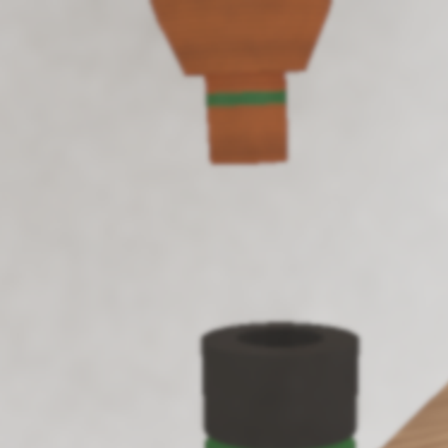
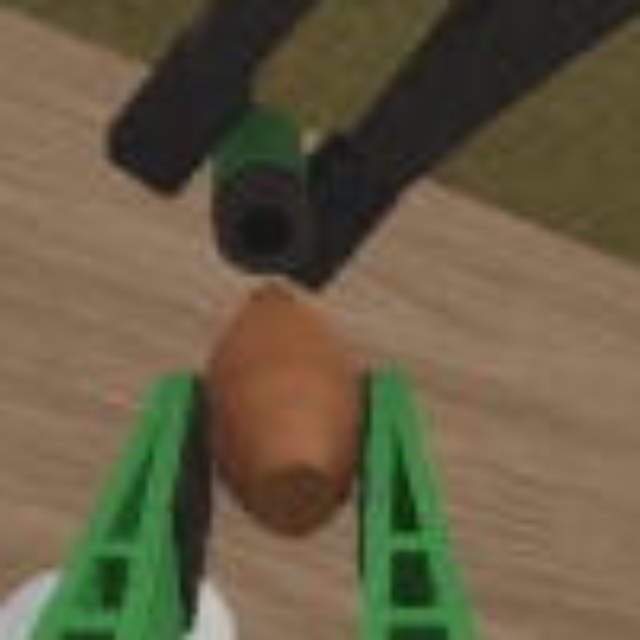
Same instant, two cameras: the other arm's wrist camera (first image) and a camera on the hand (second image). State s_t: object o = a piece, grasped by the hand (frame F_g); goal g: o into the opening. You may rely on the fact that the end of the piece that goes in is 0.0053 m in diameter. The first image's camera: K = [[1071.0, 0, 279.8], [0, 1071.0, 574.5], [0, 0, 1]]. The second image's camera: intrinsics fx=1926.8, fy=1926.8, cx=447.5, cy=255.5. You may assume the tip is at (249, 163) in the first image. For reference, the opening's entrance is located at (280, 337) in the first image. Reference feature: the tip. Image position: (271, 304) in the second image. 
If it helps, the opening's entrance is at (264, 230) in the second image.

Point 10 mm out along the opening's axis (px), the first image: (280, 182)
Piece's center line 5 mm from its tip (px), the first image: (245, 80)
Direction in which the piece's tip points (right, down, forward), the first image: [0.04, 0.92, 0.40]
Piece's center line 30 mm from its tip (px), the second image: (292, 470)
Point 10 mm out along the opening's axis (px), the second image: (269, 272)
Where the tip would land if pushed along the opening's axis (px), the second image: (266, 257)
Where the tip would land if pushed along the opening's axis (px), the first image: (251, 329)
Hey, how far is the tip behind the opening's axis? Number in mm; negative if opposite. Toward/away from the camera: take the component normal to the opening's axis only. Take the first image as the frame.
+2.5
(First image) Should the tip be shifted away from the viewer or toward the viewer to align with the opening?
Toward
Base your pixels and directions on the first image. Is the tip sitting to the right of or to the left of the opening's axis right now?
Left
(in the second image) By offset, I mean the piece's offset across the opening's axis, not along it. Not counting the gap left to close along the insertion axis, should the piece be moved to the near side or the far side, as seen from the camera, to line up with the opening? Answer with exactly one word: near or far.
near
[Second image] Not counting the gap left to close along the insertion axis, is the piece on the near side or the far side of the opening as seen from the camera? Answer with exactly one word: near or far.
far
